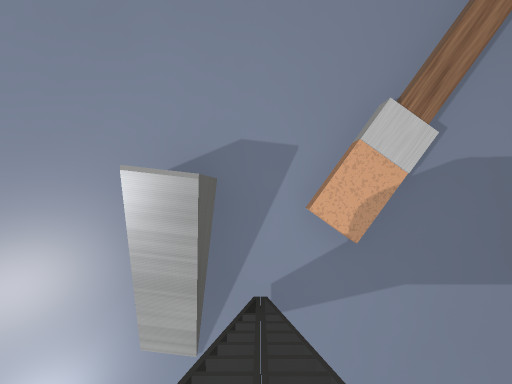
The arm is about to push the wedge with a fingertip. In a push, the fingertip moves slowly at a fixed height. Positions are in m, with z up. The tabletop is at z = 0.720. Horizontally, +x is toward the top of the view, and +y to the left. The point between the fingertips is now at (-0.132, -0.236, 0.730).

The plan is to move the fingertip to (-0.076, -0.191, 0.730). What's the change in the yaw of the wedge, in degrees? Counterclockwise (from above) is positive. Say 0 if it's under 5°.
16

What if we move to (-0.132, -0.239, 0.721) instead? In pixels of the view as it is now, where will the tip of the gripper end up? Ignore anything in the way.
(264, 304)

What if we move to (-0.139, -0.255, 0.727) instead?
(294, 321)

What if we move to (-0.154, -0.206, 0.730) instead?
(203, 352)
